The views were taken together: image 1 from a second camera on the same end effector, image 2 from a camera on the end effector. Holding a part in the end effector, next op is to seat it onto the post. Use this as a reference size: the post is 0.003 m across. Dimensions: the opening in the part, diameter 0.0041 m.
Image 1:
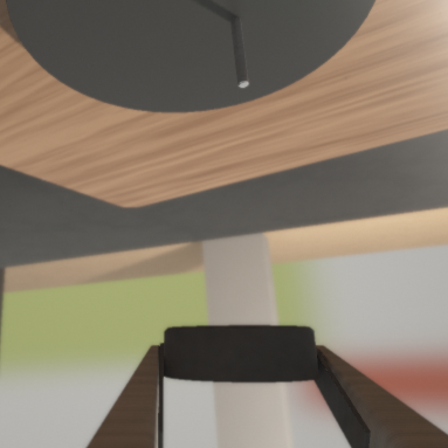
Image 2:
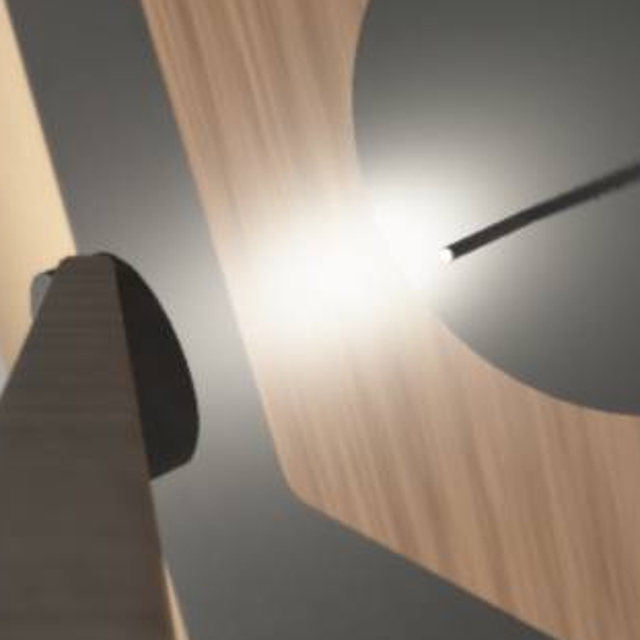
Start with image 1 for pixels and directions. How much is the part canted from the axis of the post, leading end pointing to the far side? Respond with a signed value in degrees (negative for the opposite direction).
1
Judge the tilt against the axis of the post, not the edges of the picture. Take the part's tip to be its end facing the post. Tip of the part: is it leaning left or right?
Right.
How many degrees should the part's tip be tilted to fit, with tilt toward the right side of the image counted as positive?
-3°
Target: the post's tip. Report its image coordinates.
(243,85)
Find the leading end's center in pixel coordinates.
(237,327)
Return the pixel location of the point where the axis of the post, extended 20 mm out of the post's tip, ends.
(251,151)
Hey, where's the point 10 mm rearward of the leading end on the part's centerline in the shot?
(239,374)
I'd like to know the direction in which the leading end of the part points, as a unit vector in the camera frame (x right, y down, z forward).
[0.00, -0.95, 0.32]
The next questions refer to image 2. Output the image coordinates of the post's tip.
(445,255)
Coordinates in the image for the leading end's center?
(140,358)
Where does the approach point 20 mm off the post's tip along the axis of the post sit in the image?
(361,294)
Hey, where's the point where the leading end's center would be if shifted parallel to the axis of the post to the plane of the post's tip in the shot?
(453,217)
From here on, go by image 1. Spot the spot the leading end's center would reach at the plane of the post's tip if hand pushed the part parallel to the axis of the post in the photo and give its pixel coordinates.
(214,88)
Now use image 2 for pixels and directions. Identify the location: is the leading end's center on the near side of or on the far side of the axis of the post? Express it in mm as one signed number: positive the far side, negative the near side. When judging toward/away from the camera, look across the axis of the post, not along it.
-6
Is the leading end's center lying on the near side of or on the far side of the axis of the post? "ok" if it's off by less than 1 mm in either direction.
Near side
